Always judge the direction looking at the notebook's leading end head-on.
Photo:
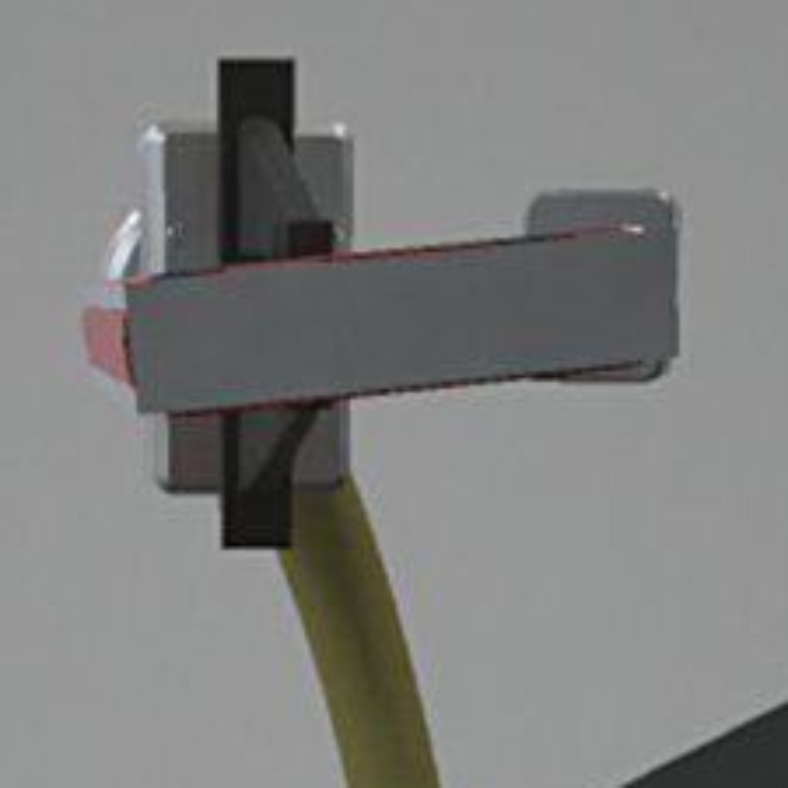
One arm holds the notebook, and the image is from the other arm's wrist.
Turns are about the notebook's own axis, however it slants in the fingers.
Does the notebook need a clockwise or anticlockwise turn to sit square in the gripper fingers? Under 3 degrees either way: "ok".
clockwise
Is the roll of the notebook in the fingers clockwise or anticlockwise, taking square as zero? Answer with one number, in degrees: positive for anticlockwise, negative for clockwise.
5
